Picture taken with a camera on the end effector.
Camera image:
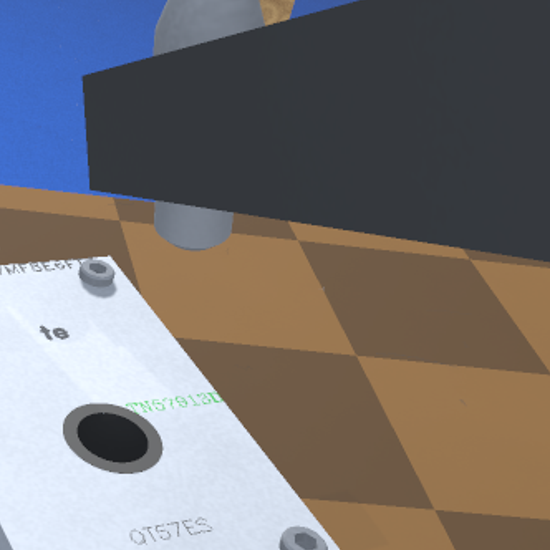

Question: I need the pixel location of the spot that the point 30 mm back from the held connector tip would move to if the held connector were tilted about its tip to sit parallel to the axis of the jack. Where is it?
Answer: (254, 16)

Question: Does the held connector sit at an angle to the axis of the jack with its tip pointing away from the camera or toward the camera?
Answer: Away

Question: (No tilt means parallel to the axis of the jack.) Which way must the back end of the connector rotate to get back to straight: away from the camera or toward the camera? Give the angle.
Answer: Away from the camera, 7°

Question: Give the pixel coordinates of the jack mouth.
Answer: (112, 437)

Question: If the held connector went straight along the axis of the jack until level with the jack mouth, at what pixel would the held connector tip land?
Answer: (128, 453)

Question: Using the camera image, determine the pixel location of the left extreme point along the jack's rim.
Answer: (77, 426)

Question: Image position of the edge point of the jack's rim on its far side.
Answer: (119, 415)

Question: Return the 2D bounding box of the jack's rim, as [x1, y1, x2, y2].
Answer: [77, 412, 148, 462]

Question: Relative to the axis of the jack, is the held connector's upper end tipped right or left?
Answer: Left

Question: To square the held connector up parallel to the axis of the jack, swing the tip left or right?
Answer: Left

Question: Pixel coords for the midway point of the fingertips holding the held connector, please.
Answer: (171, 127)

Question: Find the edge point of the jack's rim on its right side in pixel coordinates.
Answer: (147, 448)

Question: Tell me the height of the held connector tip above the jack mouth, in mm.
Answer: 36.5 mm

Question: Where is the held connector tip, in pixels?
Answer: (191, 234)

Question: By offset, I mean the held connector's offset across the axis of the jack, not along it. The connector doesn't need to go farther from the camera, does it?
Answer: Yes, it does.

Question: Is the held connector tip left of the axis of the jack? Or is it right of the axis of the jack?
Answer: Right
